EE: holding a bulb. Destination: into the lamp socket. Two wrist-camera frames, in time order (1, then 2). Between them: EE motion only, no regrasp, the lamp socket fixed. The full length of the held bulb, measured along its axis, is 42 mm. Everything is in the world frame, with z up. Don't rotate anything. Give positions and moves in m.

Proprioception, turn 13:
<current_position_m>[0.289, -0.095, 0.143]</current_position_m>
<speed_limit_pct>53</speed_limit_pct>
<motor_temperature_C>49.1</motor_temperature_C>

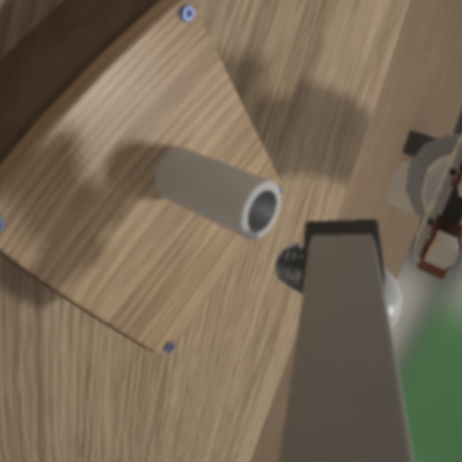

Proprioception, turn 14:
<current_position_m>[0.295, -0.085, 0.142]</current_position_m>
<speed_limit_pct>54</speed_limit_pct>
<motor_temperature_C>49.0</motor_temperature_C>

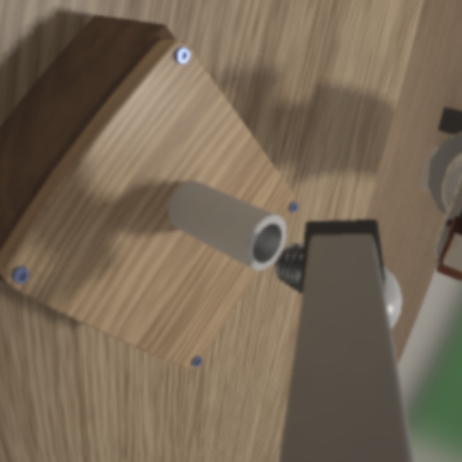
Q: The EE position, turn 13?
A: [0.289, -0.095, 0.143]

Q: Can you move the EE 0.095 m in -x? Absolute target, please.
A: [0.200, -0.085, 0.142]
